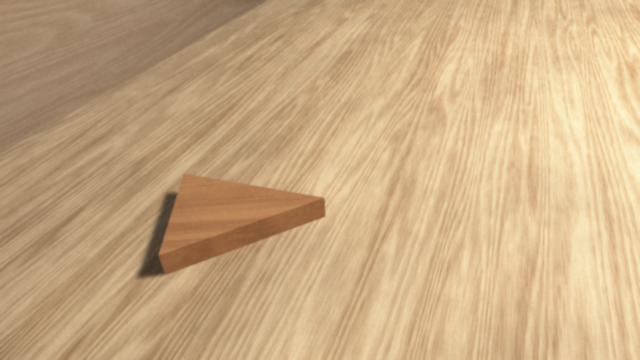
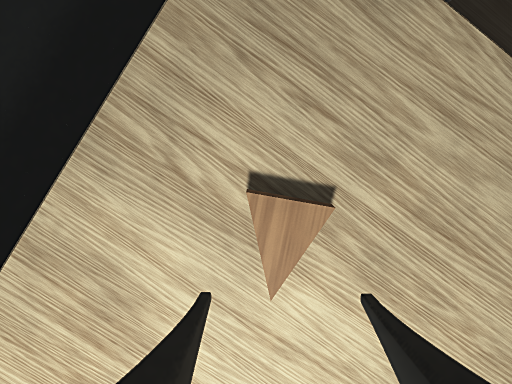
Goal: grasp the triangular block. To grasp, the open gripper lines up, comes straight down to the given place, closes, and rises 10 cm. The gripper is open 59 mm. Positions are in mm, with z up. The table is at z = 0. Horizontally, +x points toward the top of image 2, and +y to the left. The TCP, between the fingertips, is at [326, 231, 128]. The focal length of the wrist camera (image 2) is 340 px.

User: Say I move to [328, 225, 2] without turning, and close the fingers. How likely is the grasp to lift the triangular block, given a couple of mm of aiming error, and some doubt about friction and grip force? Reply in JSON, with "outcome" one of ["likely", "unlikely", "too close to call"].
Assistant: {"outcome": "unlikely"}

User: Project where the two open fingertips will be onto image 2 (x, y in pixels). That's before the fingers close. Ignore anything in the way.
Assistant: [243, 214] and [320, 215]
